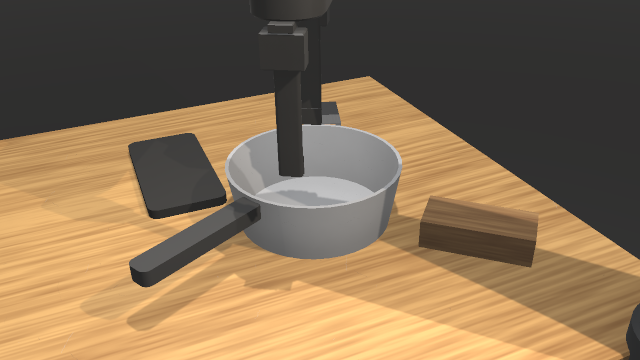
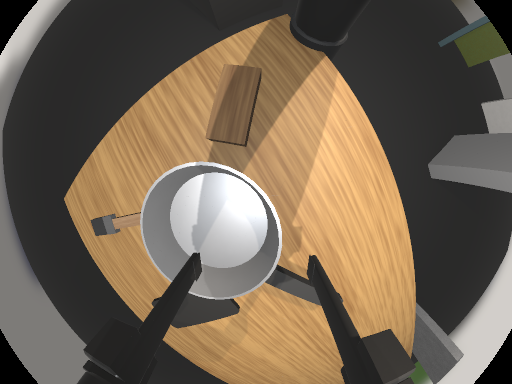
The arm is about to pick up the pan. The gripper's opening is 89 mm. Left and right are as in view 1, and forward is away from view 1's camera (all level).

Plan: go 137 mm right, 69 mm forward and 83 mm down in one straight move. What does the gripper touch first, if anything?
The pan
